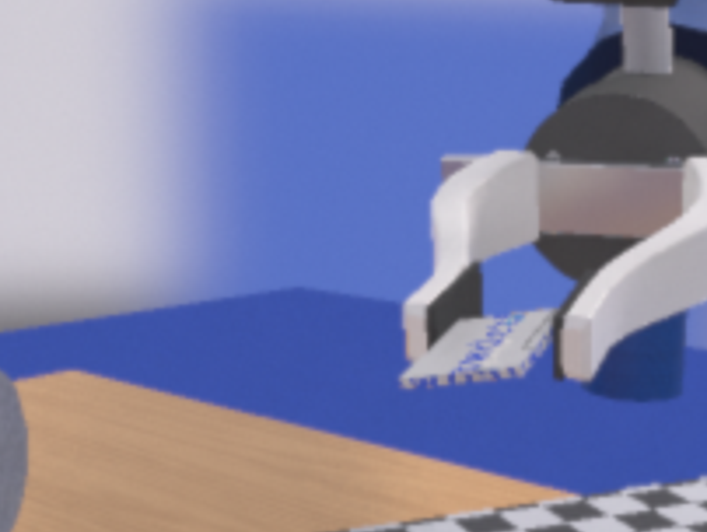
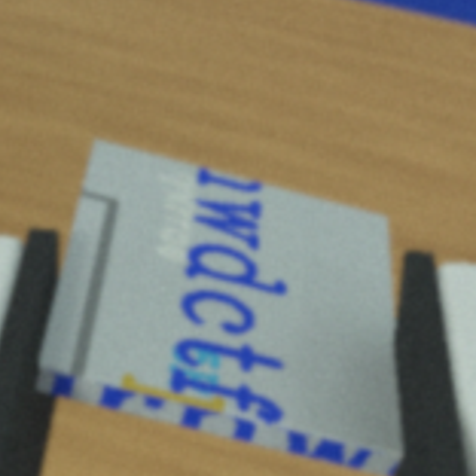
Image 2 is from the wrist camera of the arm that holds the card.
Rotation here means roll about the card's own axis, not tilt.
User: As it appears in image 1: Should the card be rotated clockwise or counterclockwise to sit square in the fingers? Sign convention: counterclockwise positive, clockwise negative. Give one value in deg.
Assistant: -12
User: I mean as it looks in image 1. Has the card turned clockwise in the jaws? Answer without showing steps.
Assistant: No
